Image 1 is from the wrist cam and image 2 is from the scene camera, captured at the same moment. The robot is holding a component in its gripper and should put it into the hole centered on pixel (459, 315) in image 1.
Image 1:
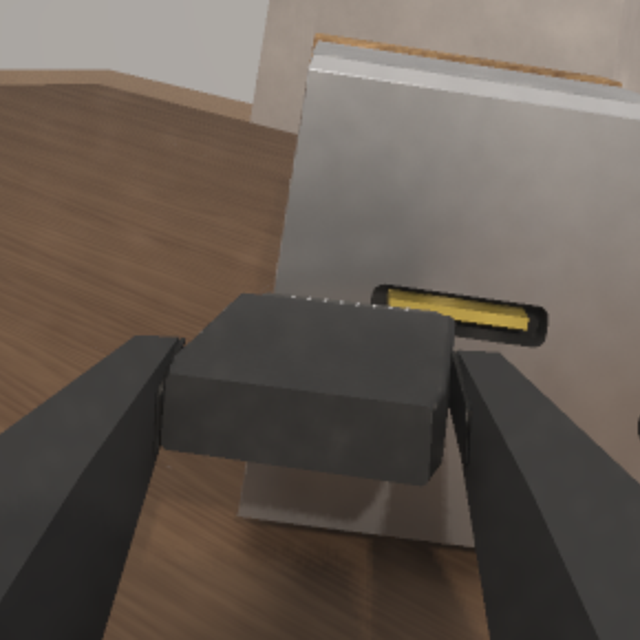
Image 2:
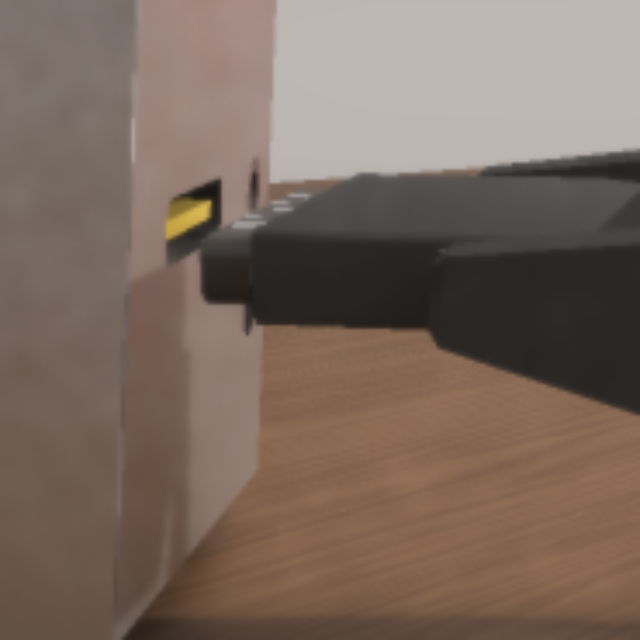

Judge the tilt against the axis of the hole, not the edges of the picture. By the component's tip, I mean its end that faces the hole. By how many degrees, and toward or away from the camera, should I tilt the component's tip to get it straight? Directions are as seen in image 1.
6 degrees, toward the camera.
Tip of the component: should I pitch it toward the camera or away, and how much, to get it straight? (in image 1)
Toward, 6°
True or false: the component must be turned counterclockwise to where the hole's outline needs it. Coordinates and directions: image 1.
False
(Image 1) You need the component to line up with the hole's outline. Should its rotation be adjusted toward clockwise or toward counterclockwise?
It should be adjusted toward clockwise.
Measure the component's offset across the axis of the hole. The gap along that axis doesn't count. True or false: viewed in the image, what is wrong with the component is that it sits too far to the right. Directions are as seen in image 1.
False
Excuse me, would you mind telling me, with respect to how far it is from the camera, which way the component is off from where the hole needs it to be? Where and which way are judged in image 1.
Too near the camera
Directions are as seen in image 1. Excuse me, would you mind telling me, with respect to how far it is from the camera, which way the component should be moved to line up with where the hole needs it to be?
Farther from the camera
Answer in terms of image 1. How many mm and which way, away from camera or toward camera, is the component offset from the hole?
7.8 mm toward the camera.
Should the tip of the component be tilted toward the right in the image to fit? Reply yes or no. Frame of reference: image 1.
no
